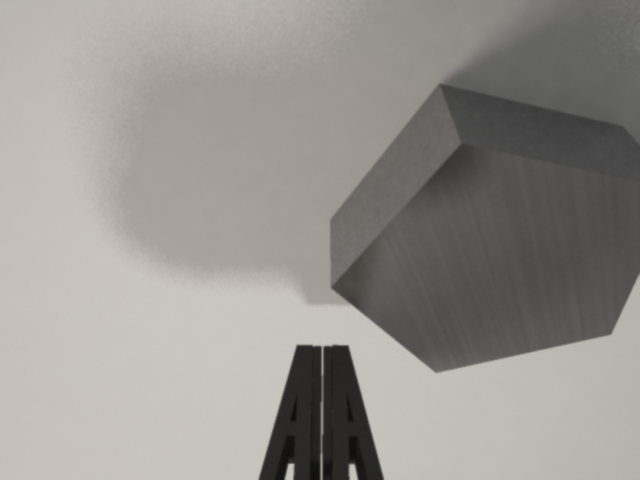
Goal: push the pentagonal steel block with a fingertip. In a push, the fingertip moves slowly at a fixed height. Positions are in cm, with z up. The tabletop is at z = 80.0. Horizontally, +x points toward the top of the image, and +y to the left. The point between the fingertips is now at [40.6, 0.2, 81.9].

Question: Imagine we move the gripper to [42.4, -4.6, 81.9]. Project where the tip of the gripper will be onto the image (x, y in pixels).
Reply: [517, 314]

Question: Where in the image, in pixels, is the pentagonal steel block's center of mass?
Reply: [486, 242]

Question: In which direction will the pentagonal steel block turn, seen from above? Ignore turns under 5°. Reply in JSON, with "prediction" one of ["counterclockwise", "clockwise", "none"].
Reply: {"prediction": "counterclockwise"}
